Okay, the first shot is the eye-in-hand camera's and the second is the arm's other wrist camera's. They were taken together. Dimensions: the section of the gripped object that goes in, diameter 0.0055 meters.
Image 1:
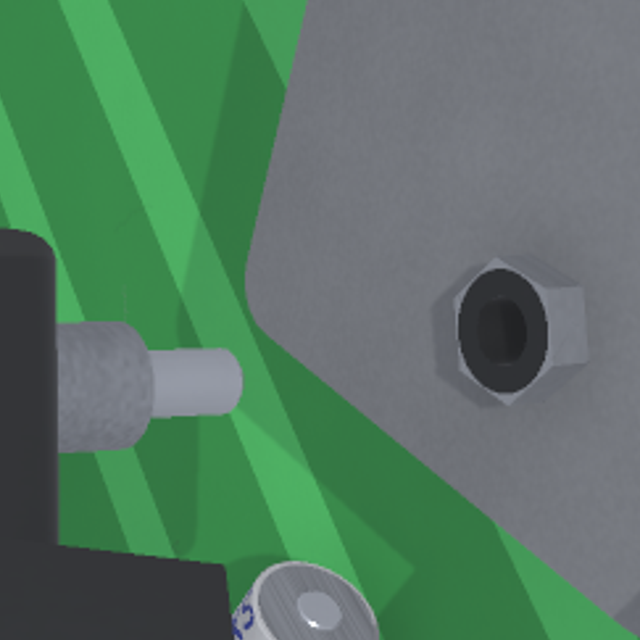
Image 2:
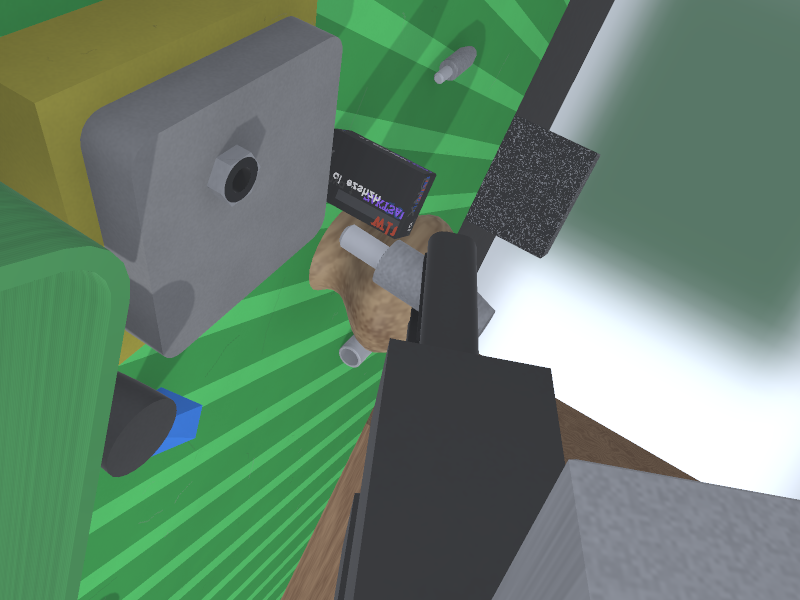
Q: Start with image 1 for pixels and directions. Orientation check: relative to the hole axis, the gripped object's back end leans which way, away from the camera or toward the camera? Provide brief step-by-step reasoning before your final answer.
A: If it were straight, the gripped object would be seen about 57° from end-on
It's seen about 54° from end-on
Its back end leans 57 - 54 = 3° toward the camera, so its tip points away from the camera
Answer: toward
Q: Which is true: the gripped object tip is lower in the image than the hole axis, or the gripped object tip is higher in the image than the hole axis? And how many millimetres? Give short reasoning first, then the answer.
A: Tip at [229, 380], hole at [501, 331]
Gap along the axis ≈ 28.7 mm
Pushed straight in, it lands at [500, 353]
Its miss has a component of 21.6 px down in the image
Scale that way ≈ 11.16 px/mm
Offset = 21.6 / 11.16 = 1.9 mm
Answer: lower, 1.9 mm
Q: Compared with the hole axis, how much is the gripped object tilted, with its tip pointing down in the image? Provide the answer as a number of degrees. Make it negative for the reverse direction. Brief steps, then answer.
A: Tip at [229, 380]
10 mm back along its center line: [128, 384]
If it were straight, that would be at [125, 391]
The difference has a component of 6.2 px up in the image
At about 12.3 px/mm, that's 6.2 / 12.3 = 0.5 mm
Its back end leans asin(0.5 / 10) = 3° that way, so its tip points down in the image
Answer: 3
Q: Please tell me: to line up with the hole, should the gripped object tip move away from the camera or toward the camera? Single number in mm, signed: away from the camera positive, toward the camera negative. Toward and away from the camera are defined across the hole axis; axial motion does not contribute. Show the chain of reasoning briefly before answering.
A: Image 1: tip at [229, 380], hole at [501, 331]
Image 2: tip at [344, 233], hole at [241, 179]
Let g be the gap along the axis, d the offset away from image 1's camera, and s the offset downward in image 1
s ≈ 1.9 mm
In image 1 it looks 21.5 mm out along the axis: 0.74 g + 0.67 d - 0.01 s = 21.5
In image 2 it looks -0.8 mm across the axis (down is positive): -0.98 d - 0.21 s = -0.8
Solving: g = 28.7 mm, d = 0.4 mm
Answer: -0.4
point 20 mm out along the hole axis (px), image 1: [316, 349]
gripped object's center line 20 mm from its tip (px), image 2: [422, 284]
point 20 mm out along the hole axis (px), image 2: [313, 220]
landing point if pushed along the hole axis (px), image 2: [239, 174]
